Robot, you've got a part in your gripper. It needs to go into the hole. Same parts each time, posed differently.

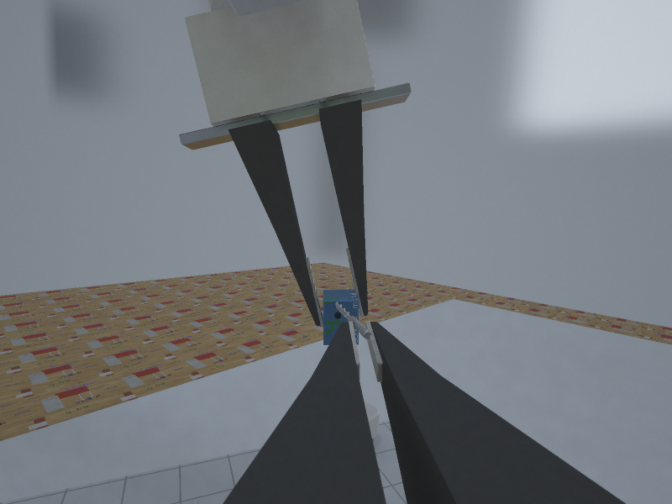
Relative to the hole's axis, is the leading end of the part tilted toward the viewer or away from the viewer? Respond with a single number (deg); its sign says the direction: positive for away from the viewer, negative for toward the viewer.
+2

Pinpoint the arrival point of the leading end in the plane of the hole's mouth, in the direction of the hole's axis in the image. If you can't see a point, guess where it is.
[337, 299]

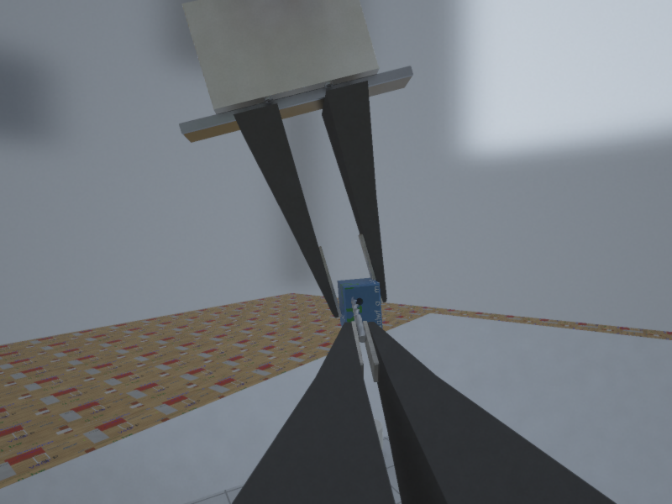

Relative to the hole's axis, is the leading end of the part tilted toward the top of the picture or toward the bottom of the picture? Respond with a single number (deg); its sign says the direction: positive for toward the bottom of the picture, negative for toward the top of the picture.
-6

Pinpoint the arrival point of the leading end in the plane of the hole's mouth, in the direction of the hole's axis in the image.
[353, 299]

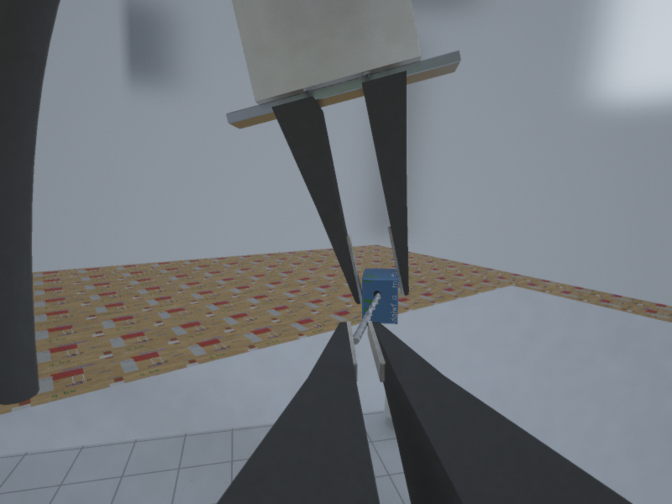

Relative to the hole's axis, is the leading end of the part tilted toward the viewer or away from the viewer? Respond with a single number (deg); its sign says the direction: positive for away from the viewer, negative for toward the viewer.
-2

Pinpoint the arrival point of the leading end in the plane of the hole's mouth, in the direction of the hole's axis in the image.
[379, 290]

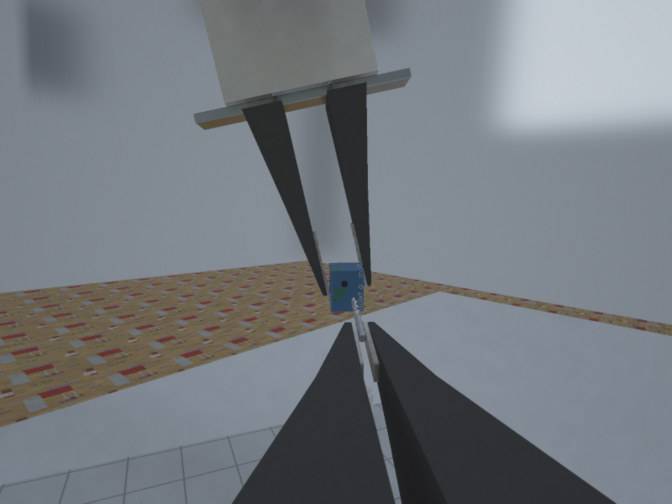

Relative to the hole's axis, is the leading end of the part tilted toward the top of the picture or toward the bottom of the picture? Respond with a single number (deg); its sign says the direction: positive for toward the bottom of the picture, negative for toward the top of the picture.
0

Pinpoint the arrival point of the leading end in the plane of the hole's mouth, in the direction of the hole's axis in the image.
[349, 288]

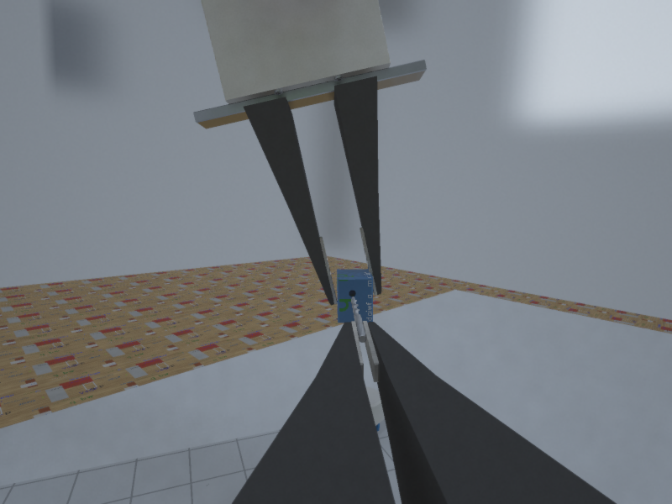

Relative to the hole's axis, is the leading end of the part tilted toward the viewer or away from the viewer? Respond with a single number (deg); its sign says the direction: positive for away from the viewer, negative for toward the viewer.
0

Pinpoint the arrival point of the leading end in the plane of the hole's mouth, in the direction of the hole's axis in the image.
[352, 293]
